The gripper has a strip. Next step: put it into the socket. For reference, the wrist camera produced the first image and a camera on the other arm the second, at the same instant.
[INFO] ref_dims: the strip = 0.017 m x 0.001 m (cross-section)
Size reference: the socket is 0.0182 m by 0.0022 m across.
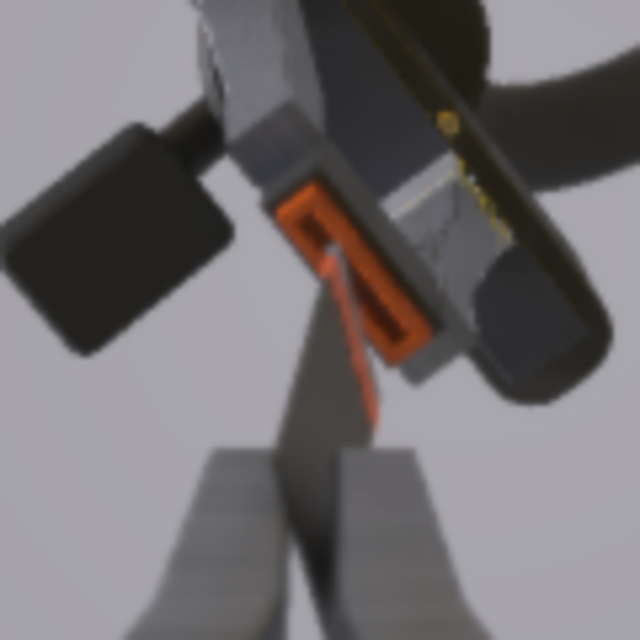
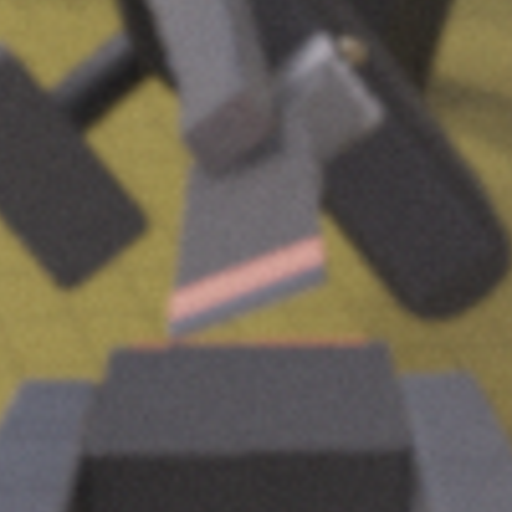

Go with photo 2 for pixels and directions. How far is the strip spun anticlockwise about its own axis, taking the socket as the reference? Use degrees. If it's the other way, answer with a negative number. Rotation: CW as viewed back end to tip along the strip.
-22

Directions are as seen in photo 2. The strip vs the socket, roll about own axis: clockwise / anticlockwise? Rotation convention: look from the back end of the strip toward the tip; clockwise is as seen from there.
Clockwise

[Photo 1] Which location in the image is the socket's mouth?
[354, 280]

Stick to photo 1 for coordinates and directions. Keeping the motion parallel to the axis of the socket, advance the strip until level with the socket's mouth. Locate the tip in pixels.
[353, 276]

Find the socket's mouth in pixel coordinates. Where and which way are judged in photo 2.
[250, 367]

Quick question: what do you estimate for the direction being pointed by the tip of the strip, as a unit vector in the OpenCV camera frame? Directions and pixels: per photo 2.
[0.07, 0.33, -0.94]

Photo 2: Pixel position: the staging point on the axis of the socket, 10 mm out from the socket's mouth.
[251, 332]

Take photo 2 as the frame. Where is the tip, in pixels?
[247, 309]

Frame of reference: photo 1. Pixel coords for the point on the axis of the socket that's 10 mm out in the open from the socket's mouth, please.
[355, 305]

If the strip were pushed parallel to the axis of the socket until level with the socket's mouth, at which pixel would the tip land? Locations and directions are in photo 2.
[245, 369]

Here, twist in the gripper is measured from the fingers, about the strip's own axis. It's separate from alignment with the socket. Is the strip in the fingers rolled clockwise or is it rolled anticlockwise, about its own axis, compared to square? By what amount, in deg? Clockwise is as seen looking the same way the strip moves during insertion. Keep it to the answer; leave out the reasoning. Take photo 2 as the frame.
15° anticlockwise

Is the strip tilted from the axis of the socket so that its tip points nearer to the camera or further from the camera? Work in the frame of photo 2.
Further

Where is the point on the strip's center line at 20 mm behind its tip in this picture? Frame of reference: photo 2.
[248, 236]

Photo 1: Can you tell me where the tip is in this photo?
[355, 321]

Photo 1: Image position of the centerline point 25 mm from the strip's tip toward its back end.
[335, 417]

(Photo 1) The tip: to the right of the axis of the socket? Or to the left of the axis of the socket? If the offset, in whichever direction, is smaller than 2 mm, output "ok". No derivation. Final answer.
ok
